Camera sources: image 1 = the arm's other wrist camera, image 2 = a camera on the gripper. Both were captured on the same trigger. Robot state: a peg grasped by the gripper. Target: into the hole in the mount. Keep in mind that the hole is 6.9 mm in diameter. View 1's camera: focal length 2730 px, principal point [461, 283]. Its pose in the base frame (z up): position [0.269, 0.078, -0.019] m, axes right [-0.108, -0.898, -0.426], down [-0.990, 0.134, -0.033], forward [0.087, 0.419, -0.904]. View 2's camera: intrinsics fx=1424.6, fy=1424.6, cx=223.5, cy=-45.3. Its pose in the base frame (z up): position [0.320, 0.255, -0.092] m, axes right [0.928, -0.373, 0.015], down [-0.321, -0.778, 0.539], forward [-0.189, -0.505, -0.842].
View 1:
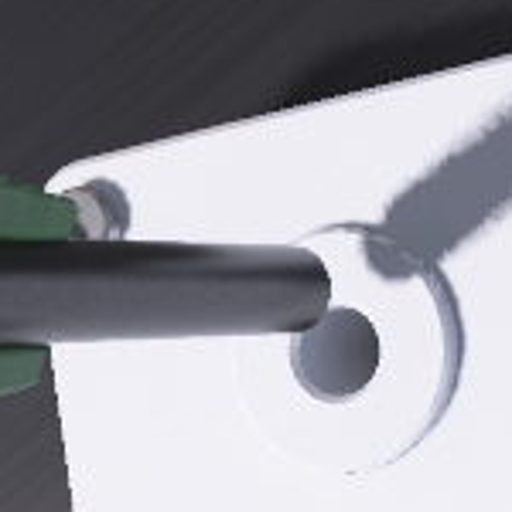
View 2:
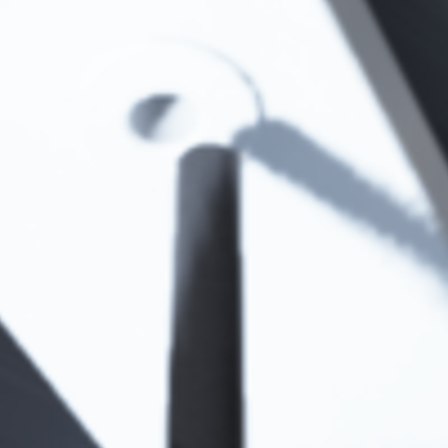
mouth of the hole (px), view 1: [335, 350]
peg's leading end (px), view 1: [290, 289]
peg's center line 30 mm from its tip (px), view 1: [87, 290]
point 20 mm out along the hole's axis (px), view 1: [199, 347]
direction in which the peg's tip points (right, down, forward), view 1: [0.37, 0.00, 0.93]
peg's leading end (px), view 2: [208, 166]
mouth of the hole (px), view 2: [164, 123]
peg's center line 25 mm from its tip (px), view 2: [206, 391]
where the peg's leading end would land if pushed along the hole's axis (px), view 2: [208, 115]
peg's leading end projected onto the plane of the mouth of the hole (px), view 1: [338, 292]
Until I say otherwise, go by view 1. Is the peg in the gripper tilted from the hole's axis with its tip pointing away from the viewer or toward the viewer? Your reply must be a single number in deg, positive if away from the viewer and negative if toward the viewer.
4
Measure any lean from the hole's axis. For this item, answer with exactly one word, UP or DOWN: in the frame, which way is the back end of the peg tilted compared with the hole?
DOWN
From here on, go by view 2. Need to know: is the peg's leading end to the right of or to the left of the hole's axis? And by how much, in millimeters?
right, 4 mm
